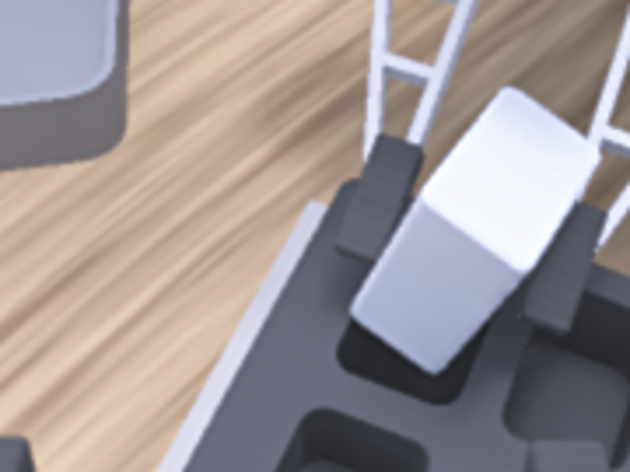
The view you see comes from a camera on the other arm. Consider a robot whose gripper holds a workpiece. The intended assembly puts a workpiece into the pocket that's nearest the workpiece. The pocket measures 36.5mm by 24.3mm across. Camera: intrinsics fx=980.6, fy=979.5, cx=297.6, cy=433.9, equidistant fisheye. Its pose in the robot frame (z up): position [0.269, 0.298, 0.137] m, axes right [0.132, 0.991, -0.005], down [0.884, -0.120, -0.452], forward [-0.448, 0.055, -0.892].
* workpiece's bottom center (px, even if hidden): (432, 287)
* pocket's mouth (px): (425, 312)
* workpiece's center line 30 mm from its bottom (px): (498, 198)
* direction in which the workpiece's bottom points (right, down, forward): [-0.23, 0.34, 0.91]
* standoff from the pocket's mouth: 5 mm
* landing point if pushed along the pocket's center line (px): (429, 302)
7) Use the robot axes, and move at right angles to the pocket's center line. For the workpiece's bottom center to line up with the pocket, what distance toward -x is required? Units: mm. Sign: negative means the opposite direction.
-2
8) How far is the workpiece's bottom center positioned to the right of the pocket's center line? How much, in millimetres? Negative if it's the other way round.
0
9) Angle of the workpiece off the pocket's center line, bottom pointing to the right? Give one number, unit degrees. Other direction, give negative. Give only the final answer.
-15
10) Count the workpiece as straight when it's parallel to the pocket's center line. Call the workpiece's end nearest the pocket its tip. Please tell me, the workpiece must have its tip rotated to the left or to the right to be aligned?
To the right.
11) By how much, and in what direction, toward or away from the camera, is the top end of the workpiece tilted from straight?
3° toward the camera
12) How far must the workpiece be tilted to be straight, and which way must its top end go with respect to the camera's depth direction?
3 degrees, top end away from the camera
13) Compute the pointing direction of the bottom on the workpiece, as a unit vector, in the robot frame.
[-0.13, -0.22, -0.97]
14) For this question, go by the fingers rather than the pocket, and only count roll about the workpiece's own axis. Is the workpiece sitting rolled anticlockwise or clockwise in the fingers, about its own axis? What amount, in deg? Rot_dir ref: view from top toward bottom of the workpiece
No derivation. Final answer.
clockwise, 9°
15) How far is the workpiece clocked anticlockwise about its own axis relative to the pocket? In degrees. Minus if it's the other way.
-9
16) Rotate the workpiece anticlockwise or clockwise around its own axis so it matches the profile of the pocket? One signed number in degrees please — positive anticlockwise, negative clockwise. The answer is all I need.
9
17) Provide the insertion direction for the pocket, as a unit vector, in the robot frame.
[0.00, 0.00, -1.00]
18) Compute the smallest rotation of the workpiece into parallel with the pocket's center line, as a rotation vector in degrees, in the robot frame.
[13, -8, 0]
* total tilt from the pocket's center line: 15°
